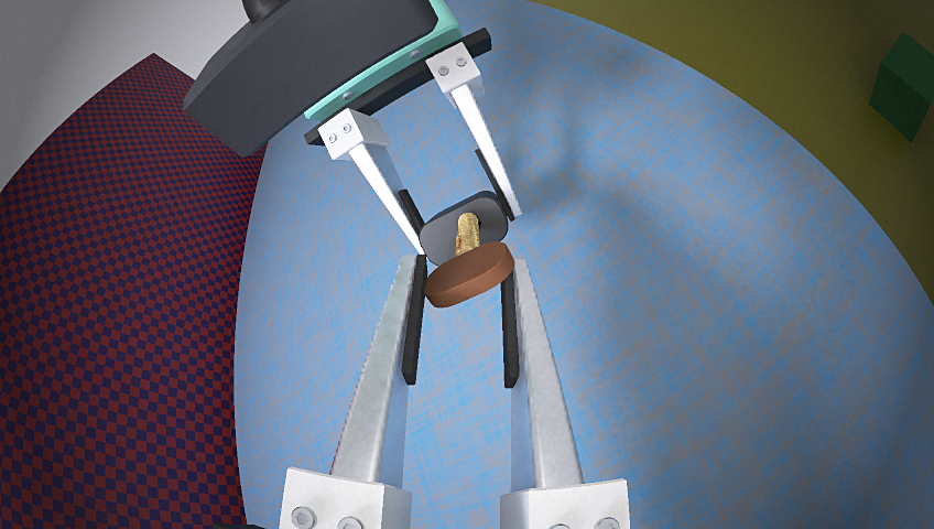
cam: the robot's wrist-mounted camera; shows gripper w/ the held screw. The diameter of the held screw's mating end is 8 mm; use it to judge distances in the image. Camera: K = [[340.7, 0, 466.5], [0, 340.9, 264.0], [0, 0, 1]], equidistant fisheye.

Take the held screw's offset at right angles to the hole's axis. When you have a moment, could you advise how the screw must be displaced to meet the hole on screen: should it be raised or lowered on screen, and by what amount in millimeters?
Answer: Lowered, 1 mm
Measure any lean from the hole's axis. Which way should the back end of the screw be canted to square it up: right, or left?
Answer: It should be canted left.
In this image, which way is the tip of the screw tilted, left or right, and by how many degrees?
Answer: Left, 4 degrees
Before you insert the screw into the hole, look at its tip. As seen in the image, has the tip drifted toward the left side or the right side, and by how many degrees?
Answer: The left side, 4 degrees
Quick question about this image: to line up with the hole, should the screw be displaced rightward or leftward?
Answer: It should be displaced rightward.
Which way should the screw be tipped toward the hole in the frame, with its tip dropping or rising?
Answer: dropping
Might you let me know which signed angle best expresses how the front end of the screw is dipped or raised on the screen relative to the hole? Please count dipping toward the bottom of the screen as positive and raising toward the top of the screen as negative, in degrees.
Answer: -10°
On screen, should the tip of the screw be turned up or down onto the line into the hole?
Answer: down
